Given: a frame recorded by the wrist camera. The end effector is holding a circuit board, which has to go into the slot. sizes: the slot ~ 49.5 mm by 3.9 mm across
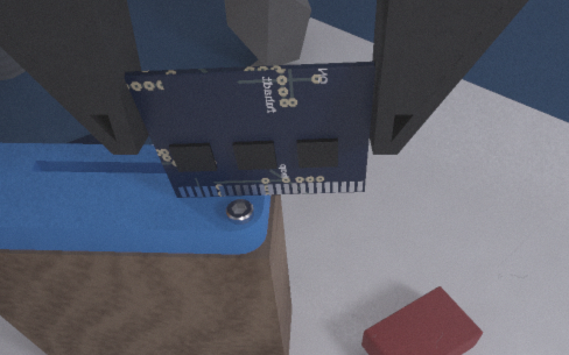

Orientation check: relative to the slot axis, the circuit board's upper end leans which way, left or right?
Left

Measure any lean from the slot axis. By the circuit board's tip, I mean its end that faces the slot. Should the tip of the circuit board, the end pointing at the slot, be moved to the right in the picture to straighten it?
No

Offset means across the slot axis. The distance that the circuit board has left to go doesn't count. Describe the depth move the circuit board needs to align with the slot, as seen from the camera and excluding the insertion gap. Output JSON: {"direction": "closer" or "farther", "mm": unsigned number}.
{"direction": "farther", "mm": 22.4}

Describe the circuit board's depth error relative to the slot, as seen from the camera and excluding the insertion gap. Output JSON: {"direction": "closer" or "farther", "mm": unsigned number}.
{"direction": "closer", "mm": 22.4}

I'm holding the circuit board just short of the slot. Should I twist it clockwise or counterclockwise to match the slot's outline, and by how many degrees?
Clockwise, 2.3 degrees.

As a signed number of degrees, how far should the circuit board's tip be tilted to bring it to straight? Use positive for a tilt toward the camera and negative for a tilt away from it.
+2.5°

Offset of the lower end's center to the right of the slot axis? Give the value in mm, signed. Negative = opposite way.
+33.6

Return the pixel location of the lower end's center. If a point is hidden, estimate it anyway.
[270, 193]

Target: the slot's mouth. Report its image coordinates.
[125, 167]

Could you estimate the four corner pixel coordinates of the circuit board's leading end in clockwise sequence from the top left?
[179, 193], [362, 187], [362, 192], [179, 198]

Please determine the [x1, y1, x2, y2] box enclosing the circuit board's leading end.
[179, 187, 362, 198]

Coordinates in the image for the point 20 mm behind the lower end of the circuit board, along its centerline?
[258, 128]

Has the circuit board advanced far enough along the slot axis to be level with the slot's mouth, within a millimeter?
Yes

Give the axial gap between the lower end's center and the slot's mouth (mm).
0.8

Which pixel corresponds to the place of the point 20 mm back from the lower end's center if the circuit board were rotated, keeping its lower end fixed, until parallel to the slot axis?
[261, 124]

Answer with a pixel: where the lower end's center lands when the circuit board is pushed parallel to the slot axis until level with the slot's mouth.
[270, 195]
